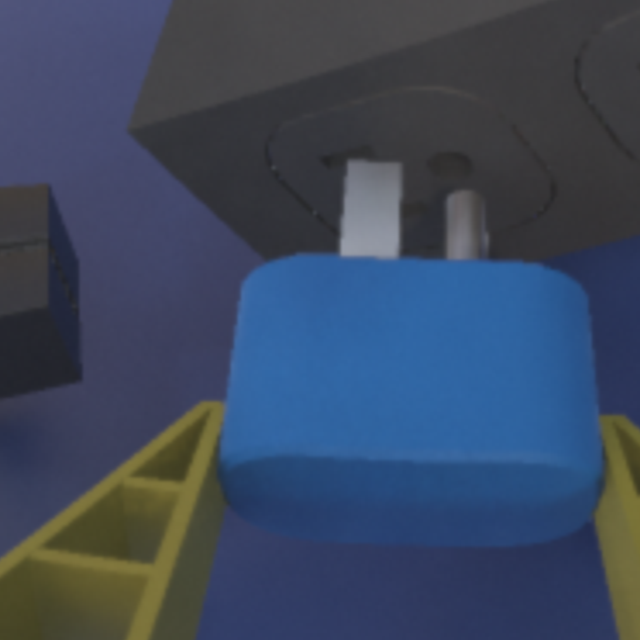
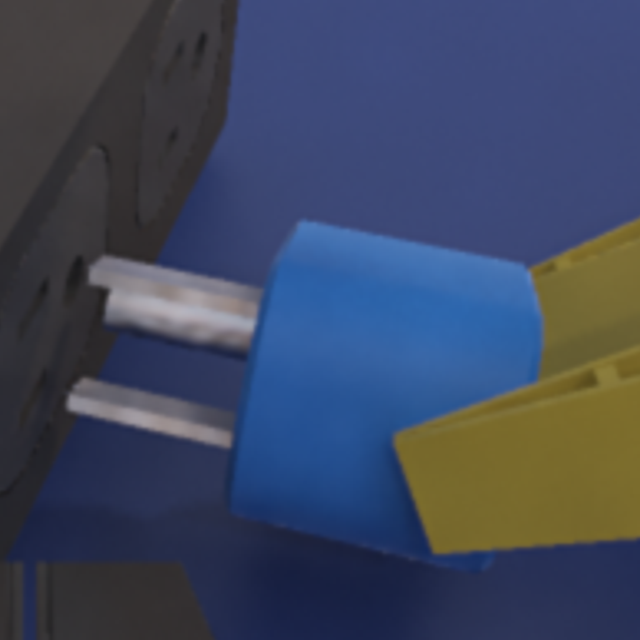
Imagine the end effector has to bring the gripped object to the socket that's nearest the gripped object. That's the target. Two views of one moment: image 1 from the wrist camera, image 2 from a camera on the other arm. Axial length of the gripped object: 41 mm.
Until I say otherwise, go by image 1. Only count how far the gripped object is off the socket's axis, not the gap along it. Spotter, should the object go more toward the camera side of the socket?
No

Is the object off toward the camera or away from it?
toward

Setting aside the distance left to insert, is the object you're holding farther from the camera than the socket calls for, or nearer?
Nearer

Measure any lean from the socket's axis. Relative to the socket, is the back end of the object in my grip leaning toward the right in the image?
Yes

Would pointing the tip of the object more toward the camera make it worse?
No

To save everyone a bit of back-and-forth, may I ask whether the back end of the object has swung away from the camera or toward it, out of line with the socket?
Toward

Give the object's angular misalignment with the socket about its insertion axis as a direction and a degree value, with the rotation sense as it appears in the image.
clockwise 31 deg

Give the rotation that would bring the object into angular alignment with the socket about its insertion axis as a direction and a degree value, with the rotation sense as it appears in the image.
anticlockwise 31 deg

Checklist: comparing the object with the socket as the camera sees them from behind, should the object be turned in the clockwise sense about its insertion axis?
No

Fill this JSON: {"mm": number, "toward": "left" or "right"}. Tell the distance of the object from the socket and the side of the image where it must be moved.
{"mm": 1.2, "toward": "left"}

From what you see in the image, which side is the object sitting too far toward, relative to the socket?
The right
